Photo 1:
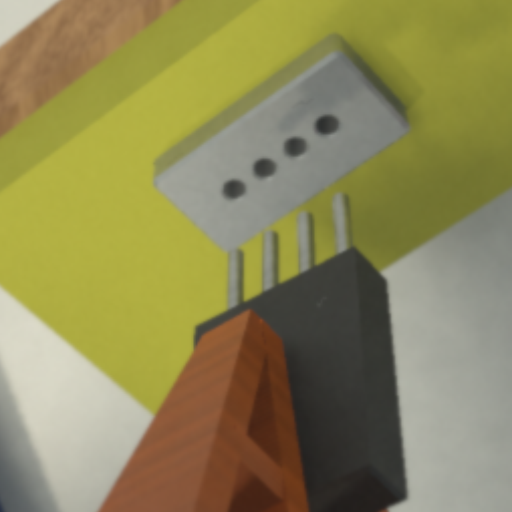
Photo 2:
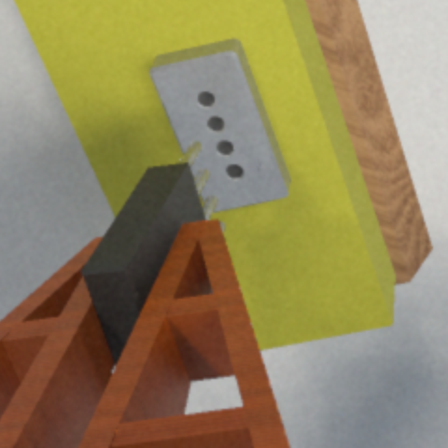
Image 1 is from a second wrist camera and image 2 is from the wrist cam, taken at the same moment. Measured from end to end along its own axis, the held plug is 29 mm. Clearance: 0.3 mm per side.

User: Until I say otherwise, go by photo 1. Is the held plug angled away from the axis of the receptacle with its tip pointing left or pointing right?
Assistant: right
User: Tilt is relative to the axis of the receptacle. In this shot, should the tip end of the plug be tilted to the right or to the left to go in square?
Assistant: It should be tilted to the left.
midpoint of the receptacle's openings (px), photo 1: [280, 158]
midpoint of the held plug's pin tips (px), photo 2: [208, 187]
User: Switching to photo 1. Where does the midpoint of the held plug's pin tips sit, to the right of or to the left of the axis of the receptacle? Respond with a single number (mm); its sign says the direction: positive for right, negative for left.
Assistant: 0
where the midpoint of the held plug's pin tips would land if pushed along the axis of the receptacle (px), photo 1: [281, 156]
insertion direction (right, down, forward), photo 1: [-0.03, -0.53, 0.85]
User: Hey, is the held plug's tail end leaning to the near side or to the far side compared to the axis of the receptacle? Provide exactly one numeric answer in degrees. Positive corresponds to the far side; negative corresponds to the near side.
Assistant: 6.7
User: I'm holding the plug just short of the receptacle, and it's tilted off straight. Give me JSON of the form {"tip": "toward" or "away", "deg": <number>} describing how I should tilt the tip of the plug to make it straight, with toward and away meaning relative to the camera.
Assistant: {"tip": "away", "deg": 6.7}
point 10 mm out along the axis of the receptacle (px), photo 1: [286, 225]
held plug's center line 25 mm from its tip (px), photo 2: [140, 314]
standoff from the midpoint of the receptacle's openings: 11 mm
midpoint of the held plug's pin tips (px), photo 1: [287, 227]
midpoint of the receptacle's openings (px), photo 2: [220, 136]
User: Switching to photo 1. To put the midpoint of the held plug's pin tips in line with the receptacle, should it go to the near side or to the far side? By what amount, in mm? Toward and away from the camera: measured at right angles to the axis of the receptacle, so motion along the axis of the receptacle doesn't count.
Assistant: 0 mm
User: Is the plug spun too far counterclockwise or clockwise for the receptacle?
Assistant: Clockwise
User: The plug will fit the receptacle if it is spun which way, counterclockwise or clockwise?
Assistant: counterclockwise
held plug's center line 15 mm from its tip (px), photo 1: [290, 366]
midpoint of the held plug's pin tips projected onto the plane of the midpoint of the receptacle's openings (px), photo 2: [222, 138]
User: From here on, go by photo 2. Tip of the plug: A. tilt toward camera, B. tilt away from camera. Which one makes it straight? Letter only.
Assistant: A
